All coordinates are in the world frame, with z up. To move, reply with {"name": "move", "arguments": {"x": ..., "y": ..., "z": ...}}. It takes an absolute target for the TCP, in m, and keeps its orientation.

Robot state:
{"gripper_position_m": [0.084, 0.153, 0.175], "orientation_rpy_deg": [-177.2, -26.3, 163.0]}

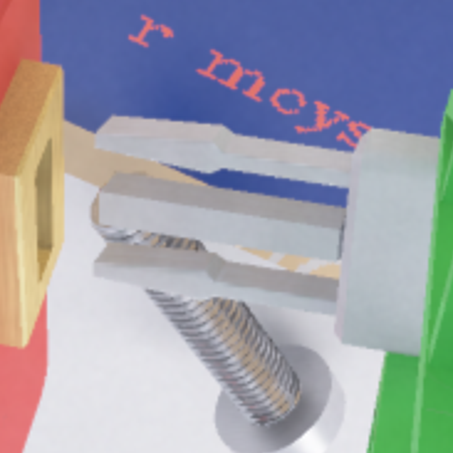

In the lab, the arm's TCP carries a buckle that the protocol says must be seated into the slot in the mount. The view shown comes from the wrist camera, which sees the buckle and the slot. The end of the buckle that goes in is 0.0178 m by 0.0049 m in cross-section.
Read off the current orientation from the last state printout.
[-177.2, -26.3, 163.0]

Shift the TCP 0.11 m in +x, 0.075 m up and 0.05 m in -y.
{"name": "move", "arguments": {"x": 0.194, "y": 0.103, "z": 0.250}}
